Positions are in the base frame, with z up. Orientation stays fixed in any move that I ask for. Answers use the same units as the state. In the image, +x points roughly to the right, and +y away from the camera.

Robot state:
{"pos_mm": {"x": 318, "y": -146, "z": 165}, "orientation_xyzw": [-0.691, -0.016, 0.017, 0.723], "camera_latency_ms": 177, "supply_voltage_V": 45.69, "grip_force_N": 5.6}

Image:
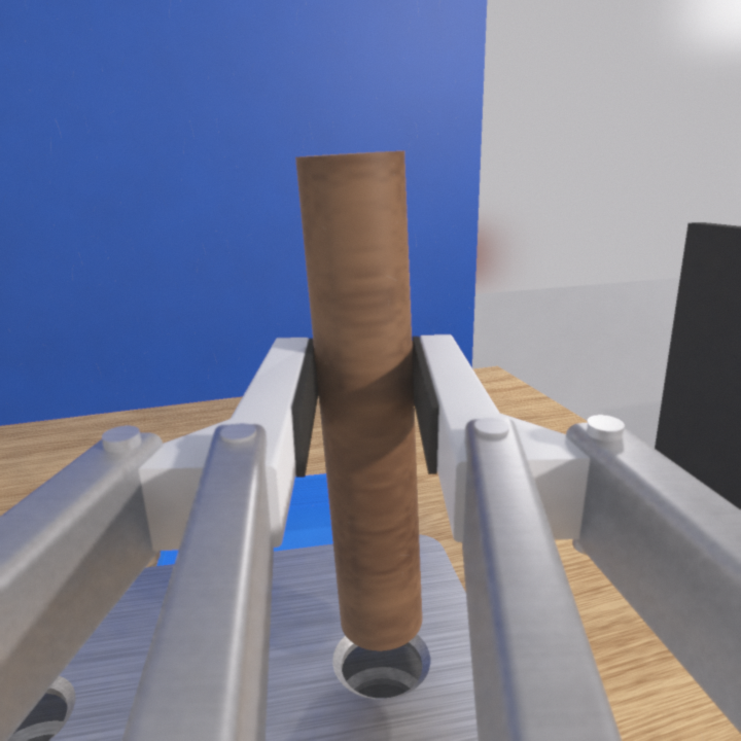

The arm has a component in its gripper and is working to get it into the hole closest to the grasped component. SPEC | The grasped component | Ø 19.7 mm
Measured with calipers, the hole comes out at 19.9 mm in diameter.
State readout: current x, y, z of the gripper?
{"x": 318, "y": -146, "z": 165}
